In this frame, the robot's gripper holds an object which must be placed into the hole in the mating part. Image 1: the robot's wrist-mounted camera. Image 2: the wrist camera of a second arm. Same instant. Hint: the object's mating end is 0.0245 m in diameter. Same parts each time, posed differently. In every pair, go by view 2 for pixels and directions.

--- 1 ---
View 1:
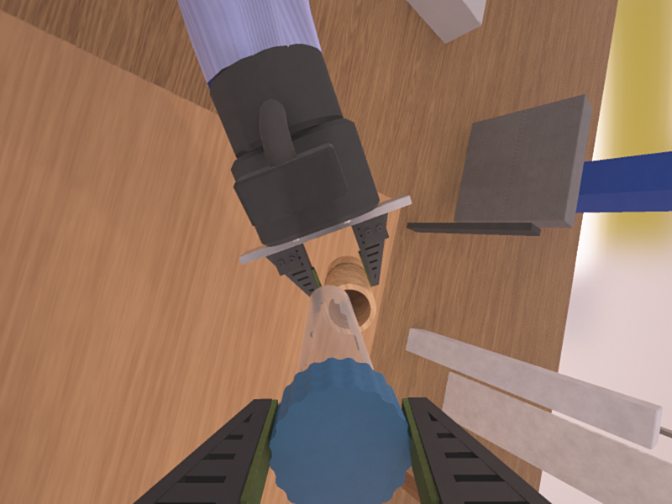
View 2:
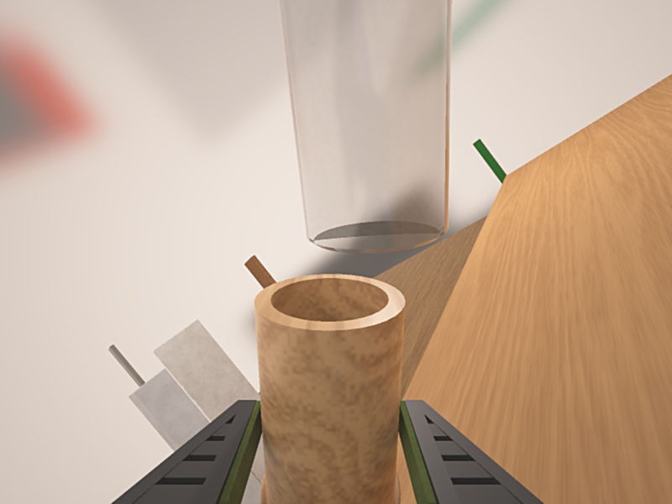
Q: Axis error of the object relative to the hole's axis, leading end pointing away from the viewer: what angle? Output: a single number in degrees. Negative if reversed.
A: +4

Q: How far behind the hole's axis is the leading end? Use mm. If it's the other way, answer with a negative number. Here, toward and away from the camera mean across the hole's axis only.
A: -12.0

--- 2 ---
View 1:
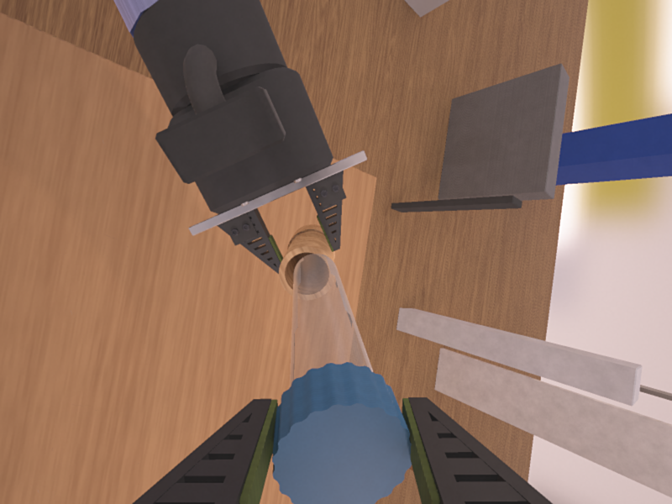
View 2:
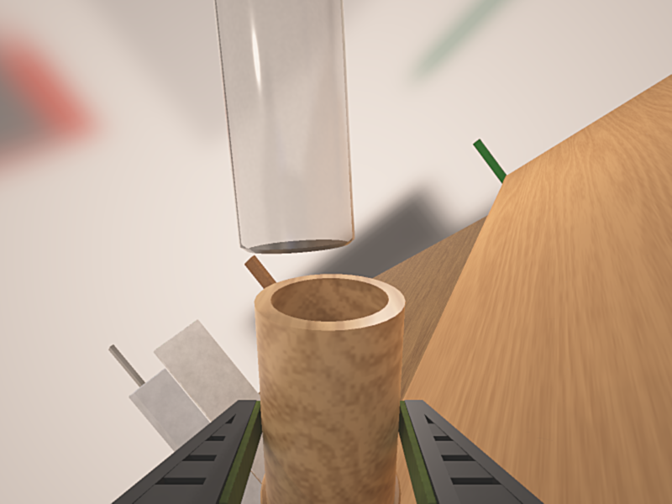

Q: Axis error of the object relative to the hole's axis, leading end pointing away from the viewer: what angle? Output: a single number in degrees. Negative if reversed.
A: -5

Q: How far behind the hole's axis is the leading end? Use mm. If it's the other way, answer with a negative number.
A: -0.8

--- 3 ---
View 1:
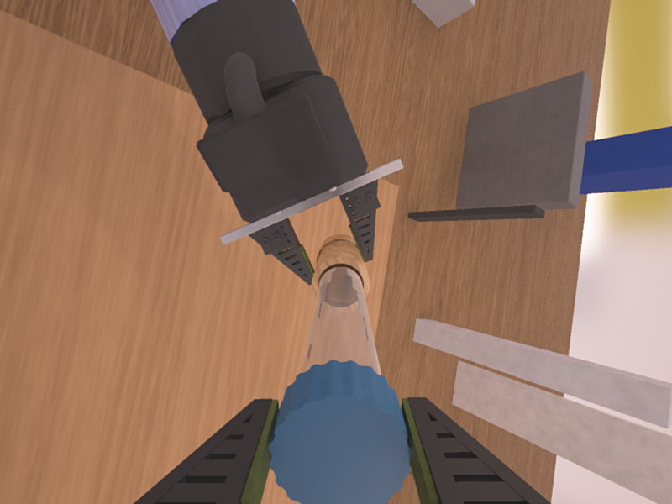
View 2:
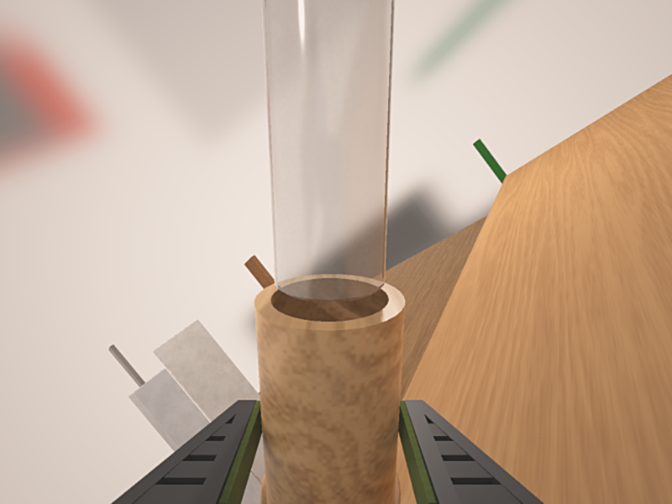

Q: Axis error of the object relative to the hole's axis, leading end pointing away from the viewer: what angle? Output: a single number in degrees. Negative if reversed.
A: 0

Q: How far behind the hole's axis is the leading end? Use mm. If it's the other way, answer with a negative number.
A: 0.0
